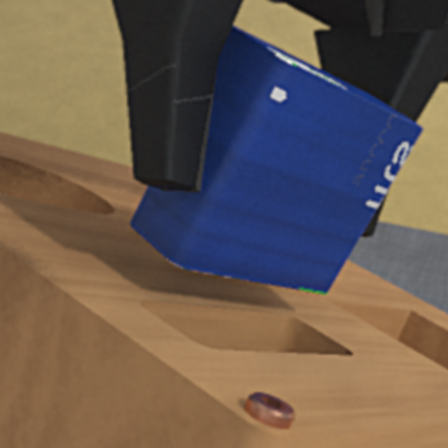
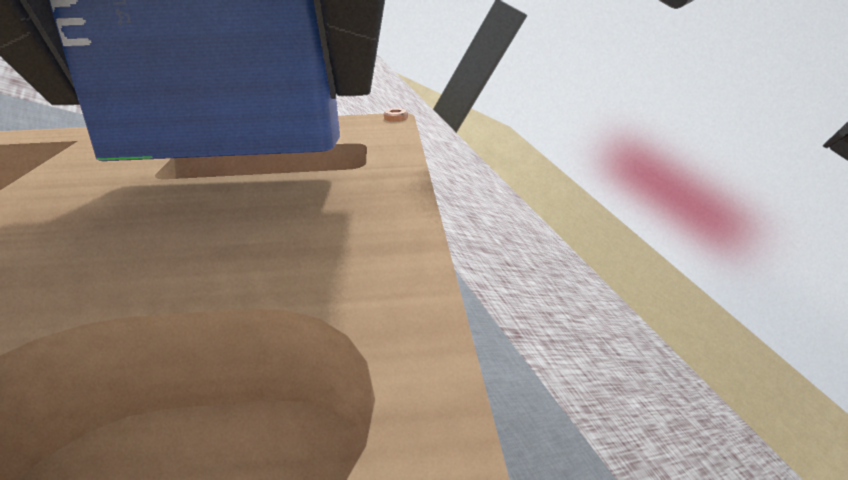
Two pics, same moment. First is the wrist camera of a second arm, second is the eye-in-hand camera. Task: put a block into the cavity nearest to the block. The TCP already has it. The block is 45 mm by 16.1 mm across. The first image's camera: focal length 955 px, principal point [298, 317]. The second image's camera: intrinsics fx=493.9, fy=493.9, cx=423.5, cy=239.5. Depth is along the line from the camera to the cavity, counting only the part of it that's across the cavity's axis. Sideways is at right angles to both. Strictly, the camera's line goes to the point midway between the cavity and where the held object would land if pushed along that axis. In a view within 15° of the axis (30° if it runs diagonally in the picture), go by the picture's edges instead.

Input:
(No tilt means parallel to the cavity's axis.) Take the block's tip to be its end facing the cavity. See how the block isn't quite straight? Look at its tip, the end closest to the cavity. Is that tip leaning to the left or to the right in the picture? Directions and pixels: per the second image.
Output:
Left
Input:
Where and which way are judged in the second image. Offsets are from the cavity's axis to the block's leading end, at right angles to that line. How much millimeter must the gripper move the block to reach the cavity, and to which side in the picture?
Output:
7.8 mm to the right
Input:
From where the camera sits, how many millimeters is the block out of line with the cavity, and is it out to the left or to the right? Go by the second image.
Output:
7.8 mm, to the left
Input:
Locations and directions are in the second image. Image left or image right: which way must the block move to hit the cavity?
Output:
Image right
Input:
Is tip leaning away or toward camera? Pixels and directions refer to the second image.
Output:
toward
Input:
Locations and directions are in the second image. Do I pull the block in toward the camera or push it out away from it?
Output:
Push it out away from the camera, 11.6 mm.
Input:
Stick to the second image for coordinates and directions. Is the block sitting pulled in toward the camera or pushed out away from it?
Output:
Pulled in toward the camera, 11.6 mm.
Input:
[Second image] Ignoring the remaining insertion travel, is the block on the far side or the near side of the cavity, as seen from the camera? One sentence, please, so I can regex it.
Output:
It is on the near side.
